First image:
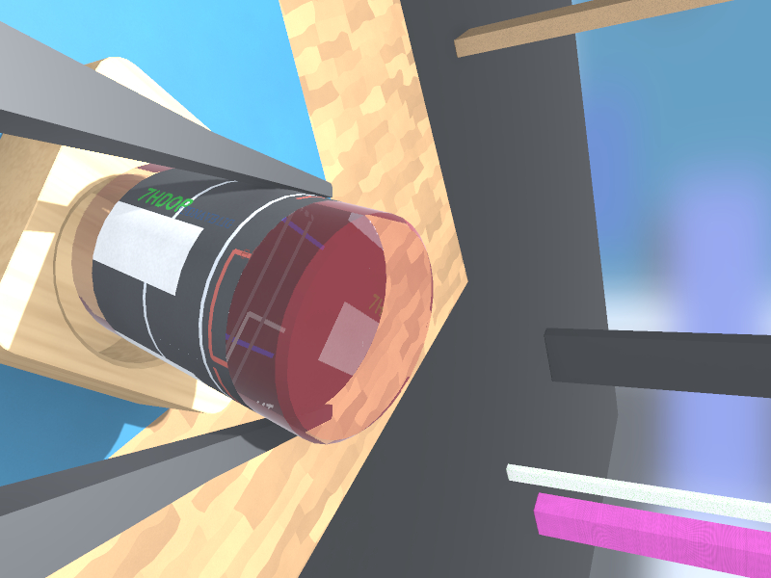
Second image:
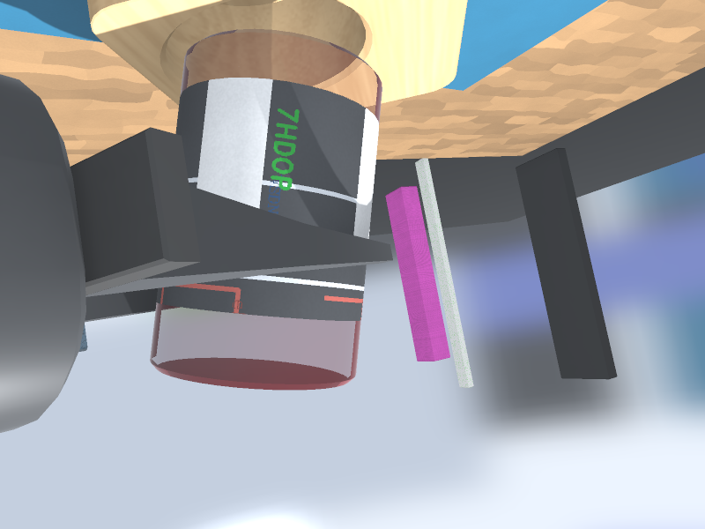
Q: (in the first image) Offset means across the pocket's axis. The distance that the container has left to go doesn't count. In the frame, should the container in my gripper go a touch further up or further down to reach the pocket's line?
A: down

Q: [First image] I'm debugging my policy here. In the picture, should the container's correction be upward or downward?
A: Downward

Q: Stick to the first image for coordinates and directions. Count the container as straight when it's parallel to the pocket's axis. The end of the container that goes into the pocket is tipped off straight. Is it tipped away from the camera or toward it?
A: away

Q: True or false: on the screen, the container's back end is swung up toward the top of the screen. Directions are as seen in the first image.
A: False

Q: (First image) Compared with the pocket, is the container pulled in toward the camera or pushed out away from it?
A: Pulled in

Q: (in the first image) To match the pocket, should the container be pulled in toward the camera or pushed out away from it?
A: Pushed out
